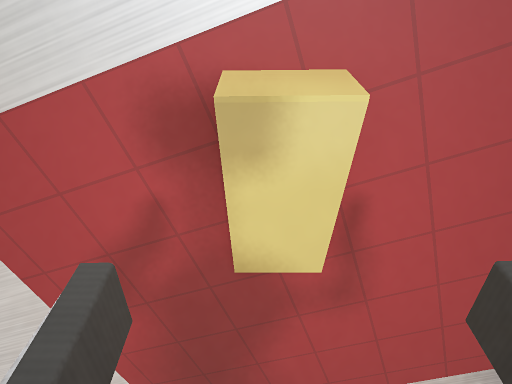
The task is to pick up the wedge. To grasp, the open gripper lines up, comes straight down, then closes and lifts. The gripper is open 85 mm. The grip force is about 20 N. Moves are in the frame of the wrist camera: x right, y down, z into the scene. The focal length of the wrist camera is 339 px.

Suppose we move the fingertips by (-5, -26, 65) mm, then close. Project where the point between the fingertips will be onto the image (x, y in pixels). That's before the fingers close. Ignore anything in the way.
(270, 188)

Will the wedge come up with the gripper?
Yes

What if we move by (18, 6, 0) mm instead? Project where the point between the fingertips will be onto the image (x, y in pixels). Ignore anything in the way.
(374, 318)

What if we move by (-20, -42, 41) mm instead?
(230, 142)

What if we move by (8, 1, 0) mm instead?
(332, 296)

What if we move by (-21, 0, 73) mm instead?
(233, 245)

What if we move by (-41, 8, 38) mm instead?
(171, 283)
